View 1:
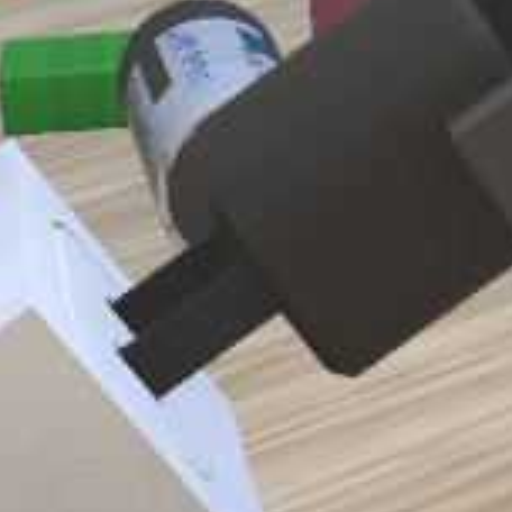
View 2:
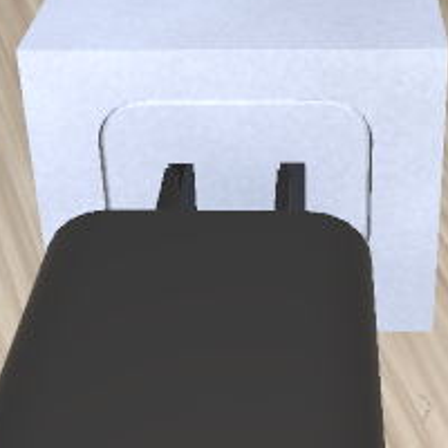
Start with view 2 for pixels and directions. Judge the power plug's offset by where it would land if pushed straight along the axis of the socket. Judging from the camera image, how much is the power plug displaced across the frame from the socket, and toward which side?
1.1 mm toward the left
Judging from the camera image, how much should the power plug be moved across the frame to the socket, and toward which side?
1.1 mm toward the right
